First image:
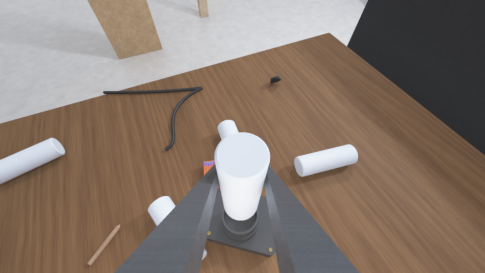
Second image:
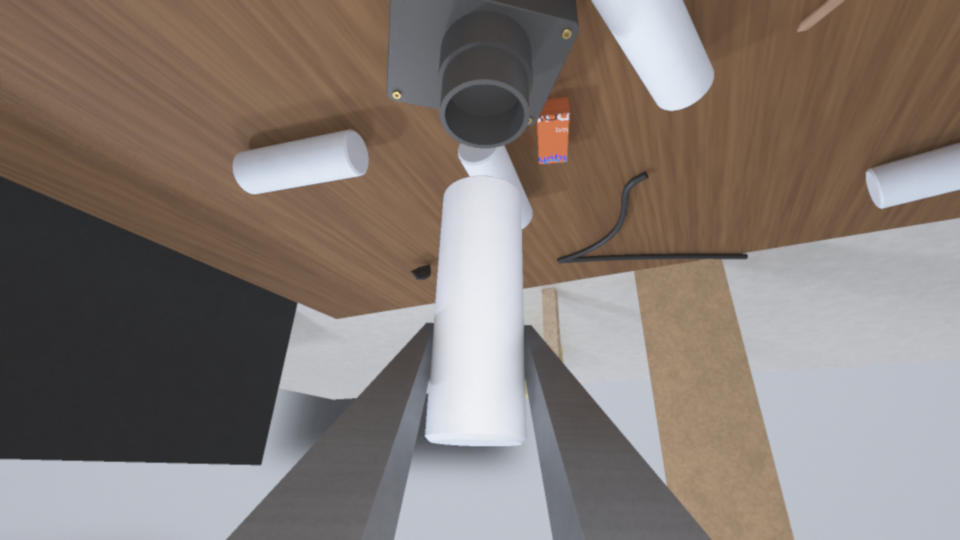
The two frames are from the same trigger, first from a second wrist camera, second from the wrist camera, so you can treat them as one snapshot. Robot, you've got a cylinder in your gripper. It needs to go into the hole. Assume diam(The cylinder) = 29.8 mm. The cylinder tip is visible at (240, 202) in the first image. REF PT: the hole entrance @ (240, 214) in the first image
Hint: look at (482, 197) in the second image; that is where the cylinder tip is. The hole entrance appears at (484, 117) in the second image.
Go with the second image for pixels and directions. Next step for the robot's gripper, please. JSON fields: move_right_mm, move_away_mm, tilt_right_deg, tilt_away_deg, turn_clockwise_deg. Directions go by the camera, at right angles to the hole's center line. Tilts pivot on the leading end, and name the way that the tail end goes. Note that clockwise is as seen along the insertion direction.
{"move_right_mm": 0.2, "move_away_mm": 1.5, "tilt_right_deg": 0, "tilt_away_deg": 1, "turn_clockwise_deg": 0}
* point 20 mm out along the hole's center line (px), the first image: (240, 208)
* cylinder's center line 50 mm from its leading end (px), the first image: (241, 181)
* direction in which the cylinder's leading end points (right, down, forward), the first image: [-0.02, 0.56, 0.83]
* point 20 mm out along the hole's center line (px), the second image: (483, 153)
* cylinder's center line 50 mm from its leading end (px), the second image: (478, 320)
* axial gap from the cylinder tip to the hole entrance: 43.5 mm
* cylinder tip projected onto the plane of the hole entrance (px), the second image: (484, 114)
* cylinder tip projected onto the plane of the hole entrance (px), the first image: (240, 215)
